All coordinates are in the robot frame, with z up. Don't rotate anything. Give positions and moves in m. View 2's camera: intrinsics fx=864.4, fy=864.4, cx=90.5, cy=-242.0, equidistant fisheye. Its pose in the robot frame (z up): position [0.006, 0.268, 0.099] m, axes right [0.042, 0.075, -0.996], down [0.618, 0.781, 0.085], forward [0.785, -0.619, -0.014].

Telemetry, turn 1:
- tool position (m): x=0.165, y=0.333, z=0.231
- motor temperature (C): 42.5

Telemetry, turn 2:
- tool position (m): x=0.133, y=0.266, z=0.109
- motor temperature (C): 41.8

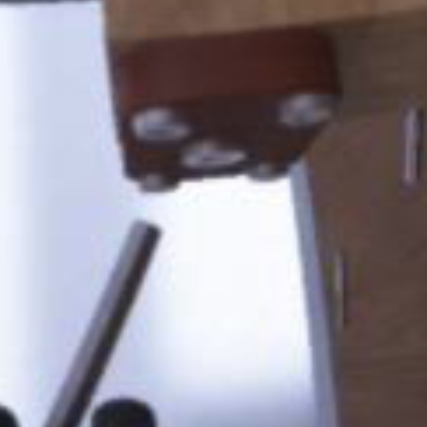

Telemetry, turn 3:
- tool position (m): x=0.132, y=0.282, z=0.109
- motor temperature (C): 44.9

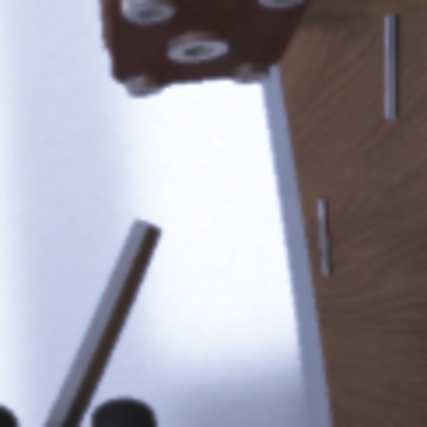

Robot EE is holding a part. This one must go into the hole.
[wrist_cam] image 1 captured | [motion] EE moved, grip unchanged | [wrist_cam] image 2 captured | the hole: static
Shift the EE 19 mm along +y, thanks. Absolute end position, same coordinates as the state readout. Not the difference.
x=0.132, y=0.301, z=0.109
